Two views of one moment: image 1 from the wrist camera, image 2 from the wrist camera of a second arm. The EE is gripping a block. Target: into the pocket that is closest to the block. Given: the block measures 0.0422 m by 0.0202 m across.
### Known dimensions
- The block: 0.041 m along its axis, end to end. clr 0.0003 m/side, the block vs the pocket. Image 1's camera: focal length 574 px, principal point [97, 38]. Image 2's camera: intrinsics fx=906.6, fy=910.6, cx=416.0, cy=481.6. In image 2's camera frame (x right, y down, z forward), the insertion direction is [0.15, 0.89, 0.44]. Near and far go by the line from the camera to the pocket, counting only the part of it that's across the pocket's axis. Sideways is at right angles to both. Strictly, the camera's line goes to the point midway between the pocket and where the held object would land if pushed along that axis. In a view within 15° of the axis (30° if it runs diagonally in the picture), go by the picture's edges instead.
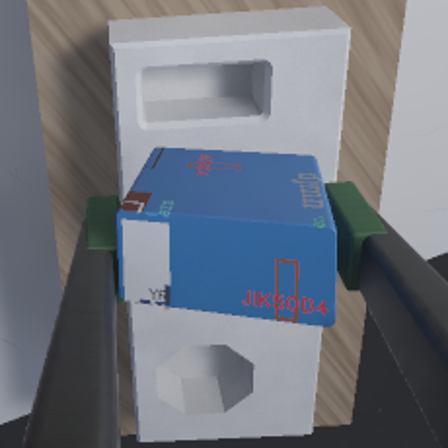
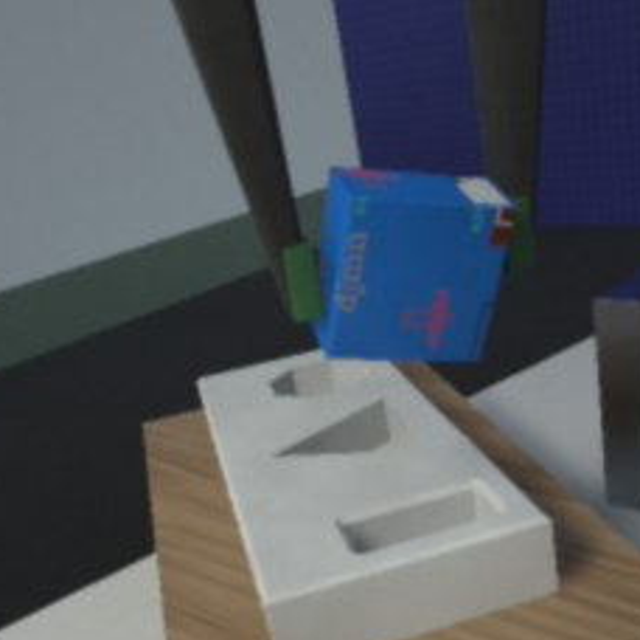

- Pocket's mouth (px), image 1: [203, 95]
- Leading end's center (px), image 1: [231, 187]
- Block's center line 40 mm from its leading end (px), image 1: [221, 263]
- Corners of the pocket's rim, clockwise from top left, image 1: [140, 72], [266, 64], [264, 118], [143, 125]
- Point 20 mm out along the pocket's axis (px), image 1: [214, 124]
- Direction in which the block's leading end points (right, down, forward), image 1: [0.27, -0.13, 0.95]
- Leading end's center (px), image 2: [395, 341]
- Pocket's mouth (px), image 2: [419, 514]
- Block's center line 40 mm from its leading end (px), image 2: [422, 192]
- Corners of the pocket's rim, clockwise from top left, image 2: [340, 519], [476, 481], [502, 509], [357, 551]
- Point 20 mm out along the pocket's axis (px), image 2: [409, 452]
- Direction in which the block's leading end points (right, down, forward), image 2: [-0.18, 0.80, 0.58]
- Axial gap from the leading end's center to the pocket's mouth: 51.7 mm
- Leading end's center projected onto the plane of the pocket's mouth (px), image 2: [423, 512]
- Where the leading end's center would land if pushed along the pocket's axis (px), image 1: [200, 97]

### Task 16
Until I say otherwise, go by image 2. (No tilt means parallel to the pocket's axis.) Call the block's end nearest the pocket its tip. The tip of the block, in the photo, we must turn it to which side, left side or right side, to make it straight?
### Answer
right

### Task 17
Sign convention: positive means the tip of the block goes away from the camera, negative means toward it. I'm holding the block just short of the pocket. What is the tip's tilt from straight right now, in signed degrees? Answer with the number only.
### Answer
11

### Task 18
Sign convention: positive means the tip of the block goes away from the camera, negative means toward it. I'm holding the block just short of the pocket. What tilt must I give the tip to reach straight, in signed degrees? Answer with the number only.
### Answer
-11

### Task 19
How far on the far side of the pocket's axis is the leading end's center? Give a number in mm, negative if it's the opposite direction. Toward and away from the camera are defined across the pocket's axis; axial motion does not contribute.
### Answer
0.8
